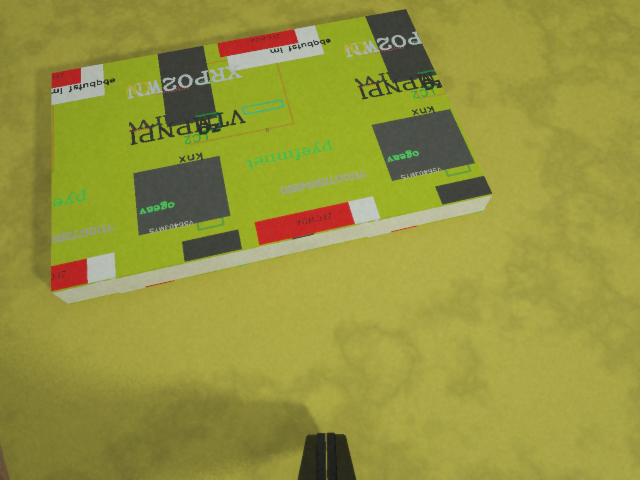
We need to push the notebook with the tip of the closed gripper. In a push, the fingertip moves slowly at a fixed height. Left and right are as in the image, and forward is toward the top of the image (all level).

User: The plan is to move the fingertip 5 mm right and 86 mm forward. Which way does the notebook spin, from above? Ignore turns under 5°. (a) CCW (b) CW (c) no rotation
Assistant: a
